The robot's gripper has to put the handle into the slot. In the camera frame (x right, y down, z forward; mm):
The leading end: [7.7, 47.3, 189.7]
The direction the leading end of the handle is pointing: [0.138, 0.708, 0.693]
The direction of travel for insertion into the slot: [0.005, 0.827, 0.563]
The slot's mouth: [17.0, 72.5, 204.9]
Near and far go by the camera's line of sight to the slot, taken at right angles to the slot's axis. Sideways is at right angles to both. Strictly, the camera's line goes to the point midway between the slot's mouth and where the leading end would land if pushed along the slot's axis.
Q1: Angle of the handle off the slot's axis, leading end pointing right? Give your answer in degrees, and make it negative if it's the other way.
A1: 7
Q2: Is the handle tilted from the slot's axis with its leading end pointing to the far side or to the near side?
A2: far side
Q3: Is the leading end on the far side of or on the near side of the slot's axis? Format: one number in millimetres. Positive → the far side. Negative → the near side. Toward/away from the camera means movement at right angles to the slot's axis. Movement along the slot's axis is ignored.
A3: 0.8
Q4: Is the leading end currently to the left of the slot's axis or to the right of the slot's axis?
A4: left
